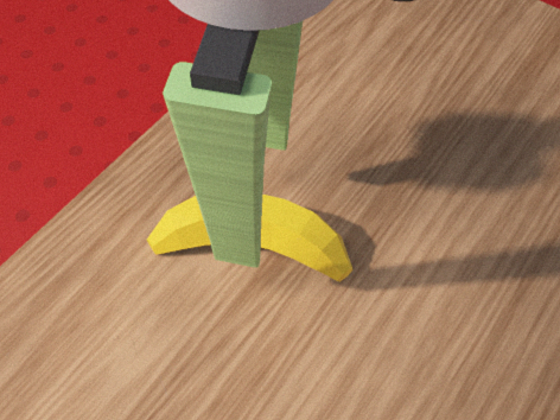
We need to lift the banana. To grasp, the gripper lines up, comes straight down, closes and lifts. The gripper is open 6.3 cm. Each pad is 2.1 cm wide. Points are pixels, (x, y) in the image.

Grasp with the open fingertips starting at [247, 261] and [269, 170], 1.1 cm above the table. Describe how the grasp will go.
It's held firmly, and lifts cleanly.
